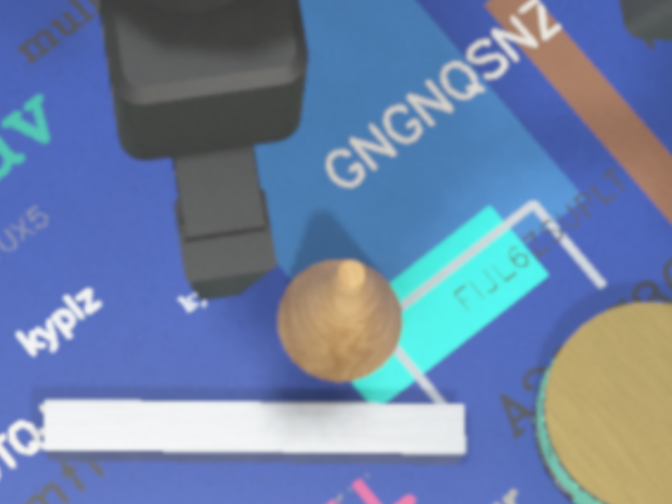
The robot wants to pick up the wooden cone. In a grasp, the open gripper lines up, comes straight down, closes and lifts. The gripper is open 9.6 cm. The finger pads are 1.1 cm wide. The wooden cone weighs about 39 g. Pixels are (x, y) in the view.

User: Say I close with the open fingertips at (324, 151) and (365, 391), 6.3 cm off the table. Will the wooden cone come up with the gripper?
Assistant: Yes.
